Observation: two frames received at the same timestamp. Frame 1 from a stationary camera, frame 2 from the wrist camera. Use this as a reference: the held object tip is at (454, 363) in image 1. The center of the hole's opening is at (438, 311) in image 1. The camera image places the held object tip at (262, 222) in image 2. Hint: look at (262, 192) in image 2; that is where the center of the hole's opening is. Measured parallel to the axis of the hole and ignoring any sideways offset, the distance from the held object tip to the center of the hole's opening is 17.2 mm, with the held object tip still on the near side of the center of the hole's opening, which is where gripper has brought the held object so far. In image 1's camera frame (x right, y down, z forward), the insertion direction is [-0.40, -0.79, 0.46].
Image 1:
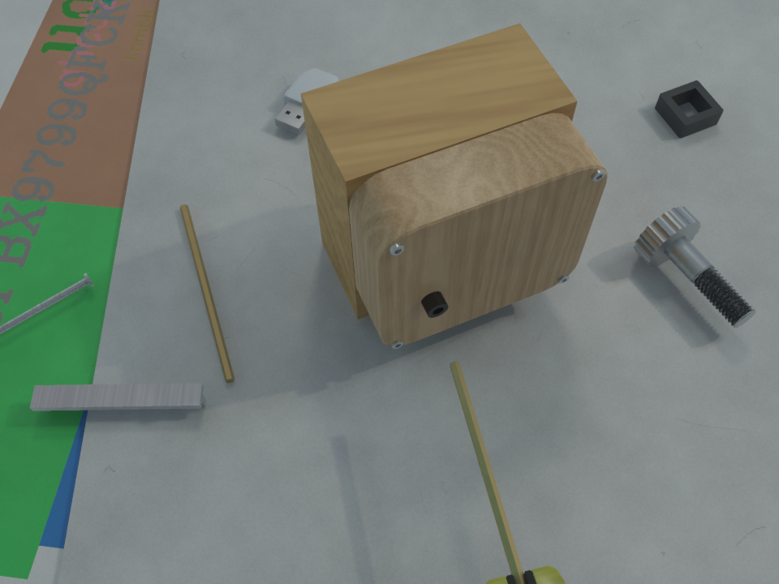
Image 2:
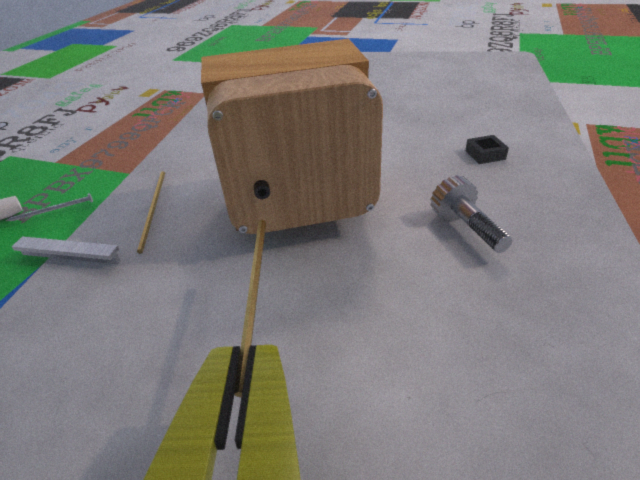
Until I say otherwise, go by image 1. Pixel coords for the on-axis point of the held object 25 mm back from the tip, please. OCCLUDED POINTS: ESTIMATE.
(476, 437)
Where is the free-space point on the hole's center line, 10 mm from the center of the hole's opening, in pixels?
(451, 336)
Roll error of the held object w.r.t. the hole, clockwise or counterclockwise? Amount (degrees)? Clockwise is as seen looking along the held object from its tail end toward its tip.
Can't tell exactly from this view: somewhere between 31 degrees clockwise and 5 degrees counterclockwise. I'd look again from closer, or from another side.
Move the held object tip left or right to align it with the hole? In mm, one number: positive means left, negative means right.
-3.2
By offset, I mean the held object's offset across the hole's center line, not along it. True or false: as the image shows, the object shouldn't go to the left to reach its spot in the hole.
True
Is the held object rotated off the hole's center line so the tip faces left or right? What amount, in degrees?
10 degrees right
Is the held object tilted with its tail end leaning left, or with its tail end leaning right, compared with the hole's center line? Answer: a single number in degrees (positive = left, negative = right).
10
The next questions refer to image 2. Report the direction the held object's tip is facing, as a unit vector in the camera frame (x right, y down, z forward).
[-0.02, -0.64, 0.77]
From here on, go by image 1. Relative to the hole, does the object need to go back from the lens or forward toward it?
Forward toward the lens, 3.0 mm.
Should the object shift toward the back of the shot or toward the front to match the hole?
Toward the front
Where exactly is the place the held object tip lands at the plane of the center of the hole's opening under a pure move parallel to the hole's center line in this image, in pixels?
(431, 319)
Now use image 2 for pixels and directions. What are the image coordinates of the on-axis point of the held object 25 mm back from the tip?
(257, 261)
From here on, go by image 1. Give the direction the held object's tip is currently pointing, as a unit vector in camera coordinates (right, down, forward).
[-0.23, -0.84, 0.50]
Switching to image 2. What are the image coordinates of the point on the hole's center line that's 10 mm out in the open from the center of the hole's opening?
(264, 205)
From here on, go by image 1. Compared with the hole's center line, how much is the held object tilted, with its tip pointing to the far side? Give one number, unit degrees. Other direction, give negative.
3
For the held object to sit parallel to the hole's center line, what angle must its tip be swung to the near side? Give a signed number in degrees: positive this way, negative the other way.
3
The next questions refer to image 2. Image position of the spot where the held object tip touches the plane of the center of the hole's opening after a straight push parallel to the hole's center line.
(258, 200)
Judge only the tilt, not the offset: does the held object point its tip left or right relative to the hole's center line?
right
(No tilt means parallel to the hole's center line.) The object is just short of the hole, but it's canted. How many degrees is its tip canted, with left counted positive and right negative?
-10°
